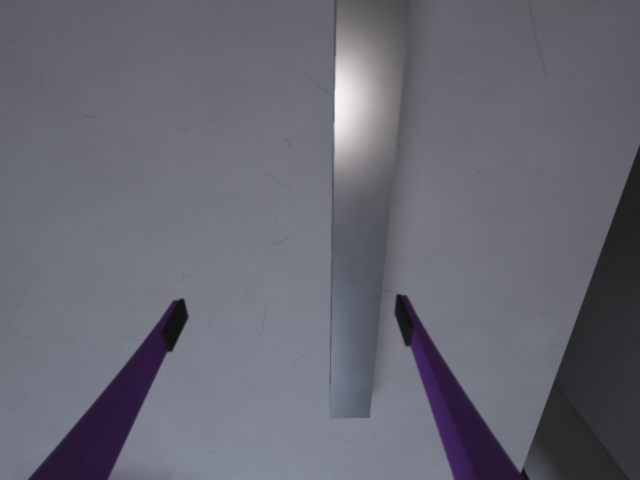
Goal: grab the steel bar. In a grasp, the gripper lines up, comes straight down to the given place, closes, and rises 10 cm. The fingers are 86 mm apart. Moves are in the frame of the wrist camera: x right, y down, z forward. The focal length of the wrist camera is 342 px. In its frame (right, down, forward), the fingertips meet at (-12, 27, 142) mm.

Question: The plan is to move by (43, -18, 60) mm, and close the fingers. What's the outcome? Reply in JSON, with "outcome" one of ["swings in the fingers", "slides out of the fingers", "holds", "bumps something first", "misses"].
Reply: {"outcome": "holds"}

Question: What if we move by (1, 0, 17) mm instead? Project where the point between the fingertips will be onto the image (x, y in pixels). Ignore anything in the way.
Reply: (296, 298)

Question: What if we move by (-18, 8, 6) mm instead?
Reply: (250, 320)

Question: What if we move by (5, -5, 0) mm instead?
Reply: (302, 293)

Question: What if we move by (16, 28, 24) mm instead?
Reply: (329, 353)

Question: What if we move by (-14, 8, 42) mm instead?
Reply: (270, 304)

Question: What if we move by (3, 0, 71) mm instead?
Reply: (305, 283)

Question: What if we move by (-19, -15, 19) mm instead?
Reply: (253, 266)
